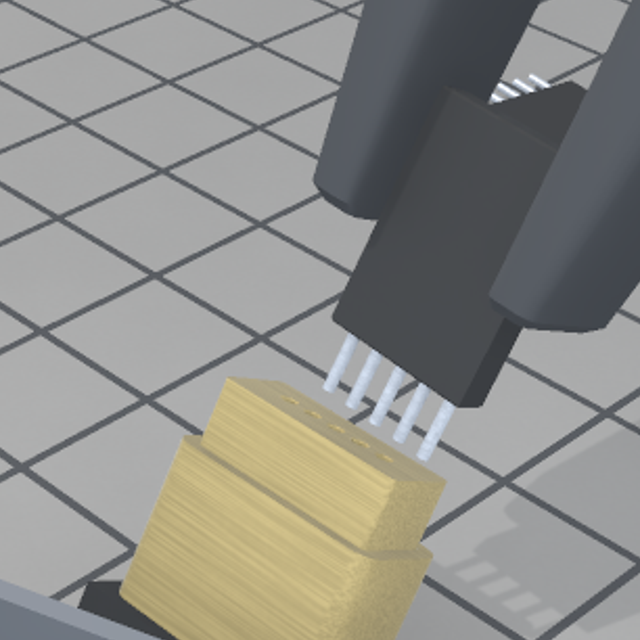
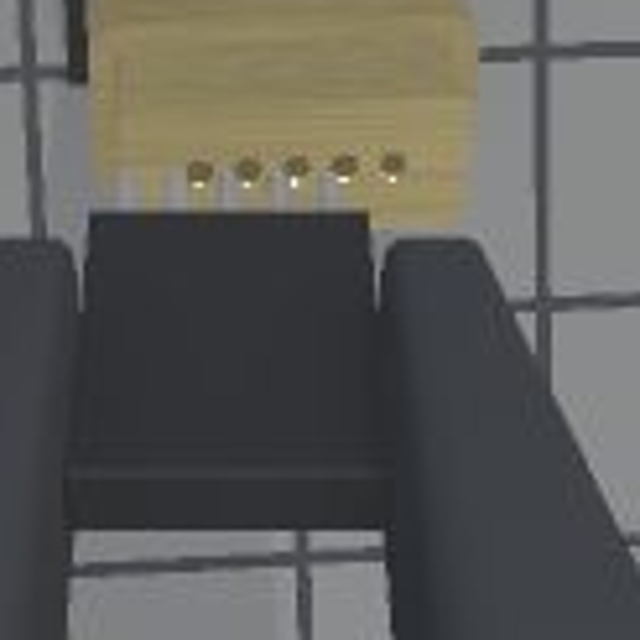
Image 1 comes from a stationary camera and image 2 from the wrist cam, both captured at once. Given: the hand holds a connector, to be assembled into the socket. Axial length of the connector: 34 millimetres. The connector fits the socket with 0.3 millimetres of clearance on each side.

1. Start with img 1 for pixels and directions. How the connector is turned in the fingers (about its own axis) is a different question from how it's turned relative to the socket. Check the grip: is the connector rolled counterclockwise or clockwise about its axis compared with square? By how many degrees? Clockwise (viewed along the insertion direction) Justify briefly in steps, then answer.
Across its tip, its midline runs from (324, 386) to (426, 461)
Square in the fingers, that would run from (324, 386) to (426, 461)
So it's rolled about 0°
So: 0 degrees
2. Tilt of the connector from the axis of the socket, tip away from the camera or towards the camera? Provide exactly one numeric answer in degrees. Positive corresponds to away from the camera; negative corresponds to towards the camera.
5
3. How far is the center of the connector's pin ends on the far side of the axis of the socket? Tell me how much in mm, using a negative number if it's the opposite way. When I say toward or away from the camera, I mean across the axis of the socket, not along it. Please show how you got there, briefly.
Img 1: tip at (374, 423), socket at (335, 428)
Img 2: tip at (228, 179), socket at (296, 170)
Let g be the gap along the axis, d the offset away from img 1's camera, and s the offset to the right in img 1
s ≈ 3.5 mm
In img 1 it looks 2.1 mm out along the axis: 0.97 g + 0.22 d = 2.1
In img 2 it looks -0.2 mm out along the axis: 0.57 g + 0.77 d + 0.3 s = -0.2
Solving: g = 3.0 mm, d = -3.9 mm
So: -3.9
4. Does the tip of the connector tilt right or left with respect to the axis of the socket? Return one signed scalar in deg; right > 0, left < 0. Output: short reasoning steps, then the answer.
Tip at (374, 423)
30 mm back along its center line: (502, 166)
If it were straight, that would be at (491, 158)
The difference has a component of 13.3 px right
At about 9.91 px/mm, that's 13.3 / 9.91 = 1.3 mm
Its tail end leans asin(1.3 / 30) = 2° that way, so its tip points left
So: -2
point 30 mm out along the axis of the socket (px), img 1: (448, 170)
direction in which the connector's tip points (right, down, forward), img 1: [-0.40, 0.85, 0.35]
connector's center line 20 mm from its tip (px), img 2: (228, 350)
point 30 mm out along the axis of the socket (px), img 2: (348, 448)
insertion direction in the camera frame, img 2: [-0.08, -0.65, 0.76]
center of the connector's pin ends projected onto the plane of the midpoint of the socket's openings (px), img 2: (225, 155)
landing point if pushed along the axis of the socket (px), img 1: (362, 449)
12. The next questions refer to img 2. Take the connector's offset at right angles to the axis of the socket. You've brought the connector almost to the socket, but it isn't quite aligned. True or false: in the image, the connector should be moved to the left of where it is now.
False
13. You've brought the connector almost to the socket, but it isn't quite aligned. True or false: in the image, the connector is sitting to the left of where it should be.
True
